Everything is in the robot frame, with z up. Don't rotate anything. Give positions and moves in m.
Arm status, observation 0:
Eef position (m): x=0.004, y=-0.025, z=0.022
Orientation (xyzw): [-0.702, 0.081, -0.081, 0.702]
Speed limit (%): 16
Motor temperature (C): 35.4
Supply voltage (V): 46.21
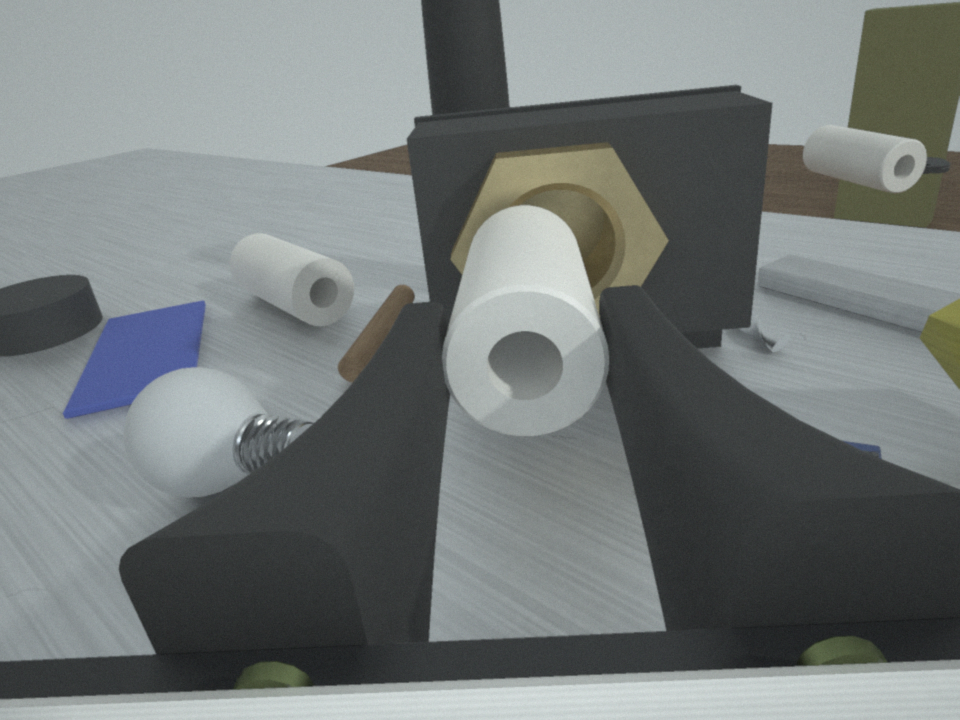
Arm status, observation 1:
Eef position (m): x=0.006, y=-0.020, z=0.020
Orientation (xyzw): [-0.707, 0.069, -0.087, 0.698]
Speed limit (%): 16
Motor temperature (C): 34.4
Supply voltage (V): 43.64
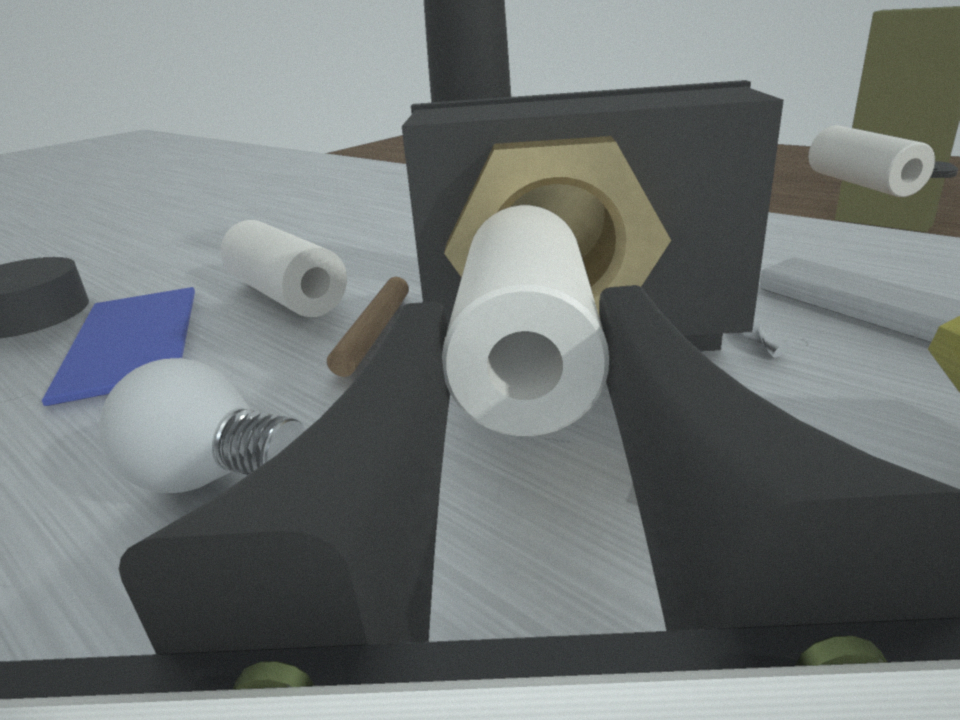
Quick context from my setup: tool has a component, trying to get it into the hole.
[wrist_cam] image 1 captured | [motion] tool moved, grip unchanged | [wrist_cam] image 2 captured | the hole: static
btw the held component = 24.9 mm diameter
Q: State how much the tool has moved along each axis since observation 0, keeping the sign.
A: x=0.002, y=0.005, z=-0.002
